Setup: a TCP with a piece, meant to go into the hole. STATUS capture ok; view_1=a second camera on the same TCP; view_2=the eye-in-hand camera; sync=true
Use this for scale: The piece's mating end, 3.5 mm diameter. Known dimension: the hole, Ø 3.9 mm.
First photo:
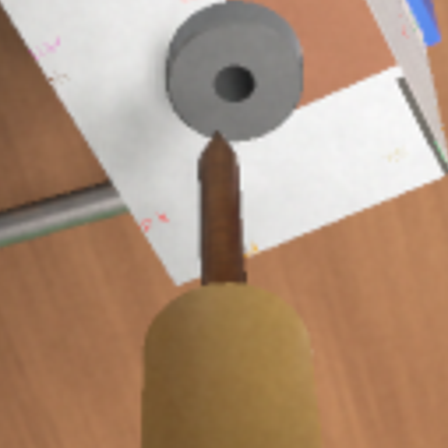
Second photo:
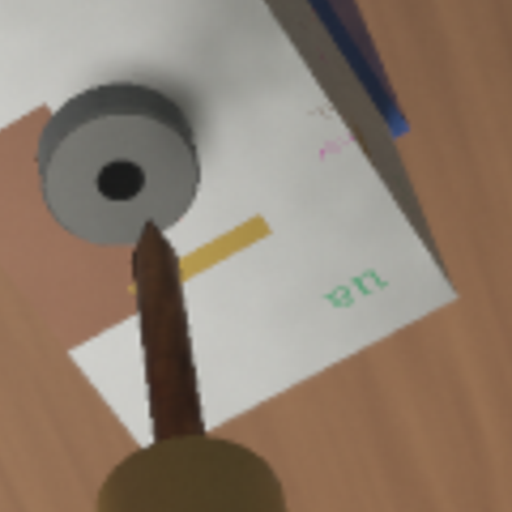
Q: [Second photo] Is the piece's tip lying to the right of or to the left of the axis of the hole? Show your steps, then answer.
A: Tip at (149, 221), hole at (120, 180)
Gap along the axis ≈ 8.0 mm
Pushed straight in, it lands at (139, 170)
Its miss has a component of 20.2 px right
Scale that way ≈ 12.63 px/mm
Offset = 20.2 / 12.63 = 1.6 mm
Answer: Right
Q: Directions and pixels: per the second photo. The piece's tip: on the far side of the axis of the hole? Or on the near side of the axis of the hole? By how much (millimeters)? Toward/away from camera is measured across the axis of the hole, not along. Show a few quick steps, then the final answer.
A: The second photo: tip at (149, 221), hole at (120, 180)
The first photo: tip at (217, 133), hole at (234, 84)
Let g be the gap along the axis, d the offset away from the second photo's camera, and s the offset to the right in the second photo
s ≈ 1.6 mm
In the second photo it looks 3.5 mm out along the axis: 0.5 g + 0.86 d - 0.01 s = 3.5
In the first photo it looks 4.3 mm out along the axis: 0.46 g - 0.89 d + 0.06 s = 4.3
Solving: g = 8.0 mm, d = -0.6 mm
Answer: 0.6 mm to the near side
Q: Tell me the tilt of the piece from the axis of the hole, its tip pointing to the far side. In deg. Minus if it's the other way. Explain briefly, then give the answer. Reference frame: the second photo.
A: Tip at (149, 221)
30 mm back along its center line: (183, 469)
If it were straight, that would be at (195, 458)
The difference has a component of 8.9 px to the far side
At about 12.28 px/mm, that's 8.9 / 12.28 = 0.7 mm
Its rear end leans asin(0.7 / 30) = 1° that way, so its tip points to the near side
Answer: -1
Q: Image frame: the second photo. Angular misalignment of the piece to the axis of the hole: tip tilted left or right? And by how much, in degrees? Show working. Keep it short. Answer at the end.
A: Tip at (149, 221)
30 mm back along its center line: (183, 469)
If it were straight, that would be at (195, 458)
The difference has a component of 13.5 px left
At about 15.5 px/mm, that's 13.5 / 15.5 = 0.9 mm
Its rear end leans asin(0.9 / 30) = 2° that way, so its tip points right
Answer: 2 degrees right
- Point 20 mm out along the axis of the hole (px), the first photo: (234, 195)
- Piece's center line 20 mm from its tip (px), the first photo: (222, 250)
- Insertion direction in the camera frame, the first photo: [0.08, -0.54, 0.83]
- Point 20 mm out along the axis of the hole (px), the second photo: (145, 317)
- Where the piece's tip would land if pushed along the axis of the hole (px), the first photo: (217, 91)
